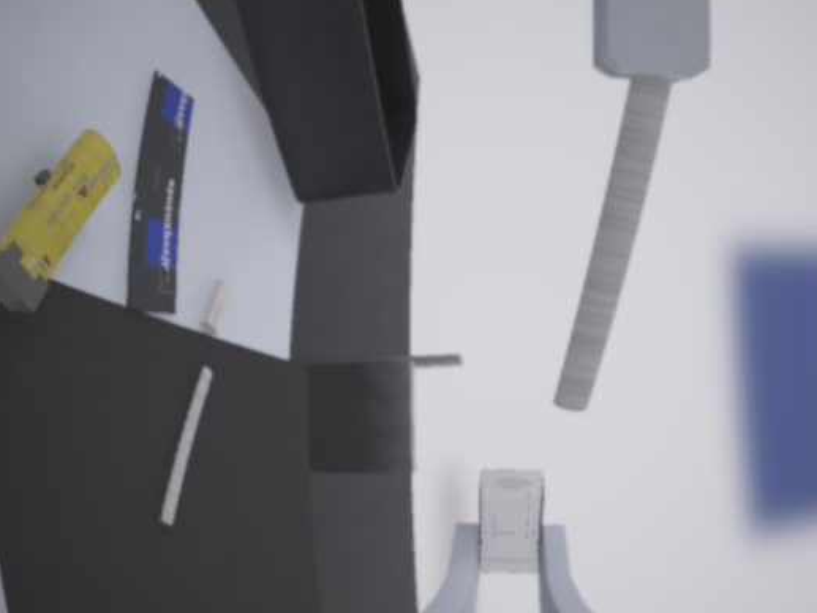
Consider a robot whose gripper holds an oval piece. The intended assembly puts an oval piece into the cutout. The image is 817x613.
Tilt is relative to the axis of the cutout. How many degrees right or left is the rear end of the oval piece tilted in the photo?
10° right.

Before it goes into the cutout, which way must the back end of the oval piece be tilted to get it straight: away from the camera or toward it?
The back end must be tilted 4° away from the camera.

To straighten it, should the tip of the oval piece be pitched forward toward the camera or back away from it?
The tip should be pitched forward toward the camera.

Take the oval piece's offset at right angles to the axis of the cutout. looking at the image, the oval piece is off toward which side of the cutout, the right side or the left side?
the right side

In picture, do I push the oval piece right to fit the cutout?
No

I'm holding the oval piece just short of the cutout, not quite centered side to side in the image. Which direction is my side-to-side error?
Rightward.
